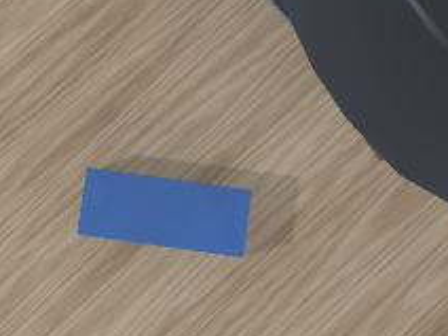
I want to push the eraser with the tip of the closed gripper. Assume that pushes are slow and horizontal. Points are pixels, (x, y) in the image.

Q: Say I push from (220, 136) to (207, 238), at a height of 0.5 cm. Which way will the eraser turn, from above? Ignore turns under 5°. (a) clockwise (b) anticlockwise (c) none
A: a
